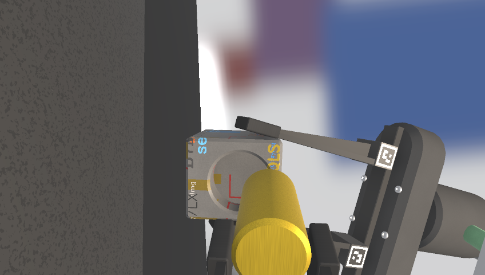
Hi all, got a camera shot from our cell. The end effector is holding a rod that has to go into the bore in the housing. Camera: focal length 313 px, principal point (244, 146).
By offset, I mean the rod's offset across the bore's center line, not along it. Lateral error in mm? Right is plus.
17.0 mm
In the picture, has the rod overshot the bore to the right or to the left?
It has overshot to the right.
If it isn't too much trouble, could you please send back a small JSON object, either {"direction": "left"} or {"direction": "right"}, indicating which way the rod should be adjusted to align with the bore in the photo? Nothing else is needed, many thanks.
{"direction": "left"}
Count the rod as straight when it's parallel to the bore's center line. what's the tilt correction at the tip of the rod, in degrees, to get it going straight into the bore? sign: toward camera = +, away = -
-6°
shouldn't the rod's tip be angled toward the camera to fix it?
no
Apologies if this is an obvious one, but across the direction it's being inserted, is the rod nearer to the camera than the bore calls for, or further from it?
further
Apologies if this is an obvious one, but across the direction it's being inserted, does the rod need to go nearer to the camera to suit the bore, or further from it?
nearer
